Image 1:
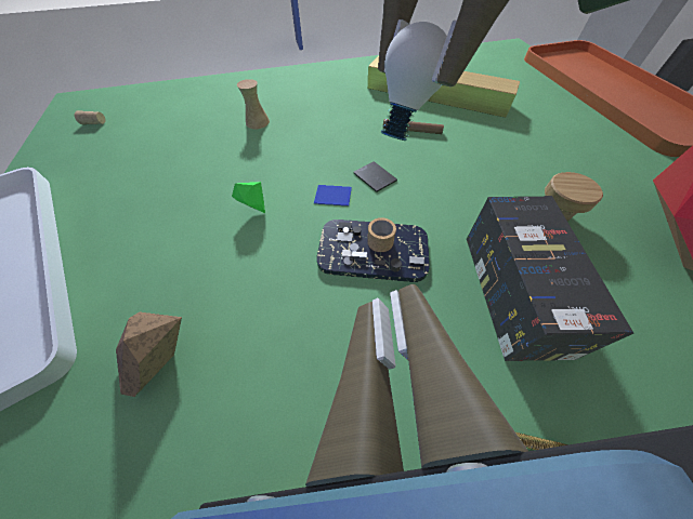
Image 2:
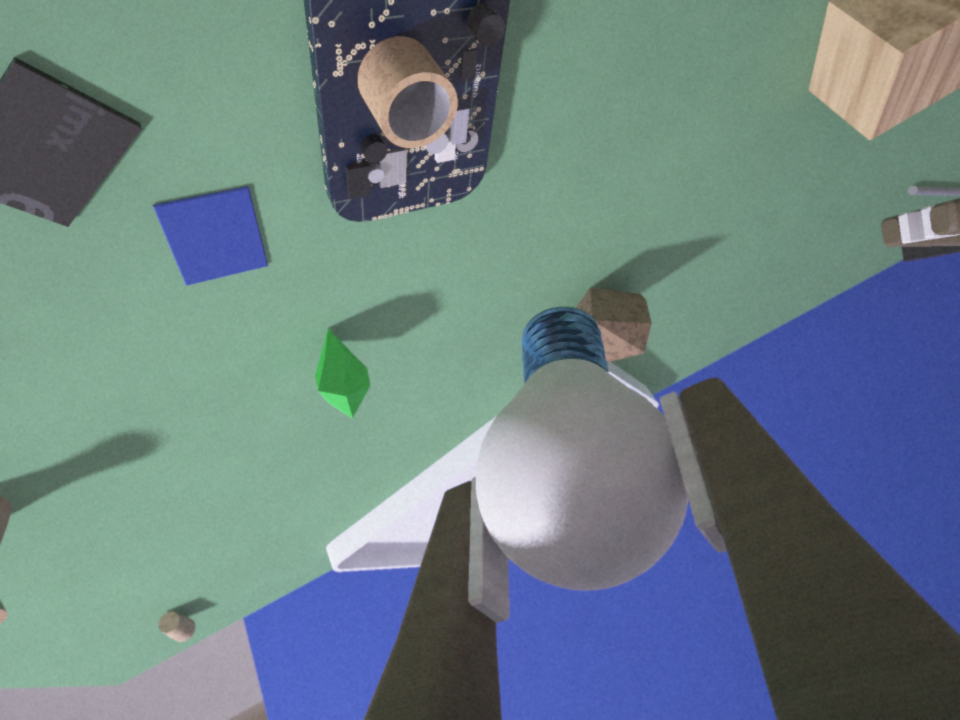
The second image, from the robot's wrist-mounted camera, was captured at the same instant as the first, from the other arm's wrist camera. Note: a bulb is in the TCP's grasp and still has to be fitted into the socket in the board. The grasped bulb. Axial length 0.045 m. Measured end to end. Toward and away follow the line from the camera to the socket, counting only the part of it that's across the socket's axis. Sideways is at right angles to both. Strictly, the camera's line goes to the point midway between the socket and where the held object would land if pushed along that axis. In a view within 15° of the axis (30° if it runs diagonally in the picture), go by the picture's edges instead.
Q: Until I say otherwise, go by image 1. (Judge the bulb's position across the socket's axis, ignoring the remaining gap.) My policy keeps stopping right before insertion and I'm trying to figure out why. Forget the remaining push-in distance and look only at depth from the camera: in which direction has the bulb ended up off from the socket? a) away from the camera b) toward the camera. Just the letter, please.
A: a
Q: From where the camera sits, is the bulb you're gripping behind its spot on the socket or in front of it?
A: Behind
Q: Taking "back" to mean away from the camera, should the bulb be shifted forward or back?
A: forward
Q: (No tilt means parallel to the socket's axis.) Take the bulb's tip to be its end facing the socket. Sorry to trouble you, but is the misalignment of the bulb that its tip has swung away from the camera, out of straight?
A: No
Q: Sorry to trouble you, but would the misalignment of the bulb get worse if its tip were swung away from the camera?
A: No
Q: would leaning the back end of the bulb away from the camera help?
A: no
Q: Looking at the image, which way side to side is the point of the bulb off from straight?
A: Left
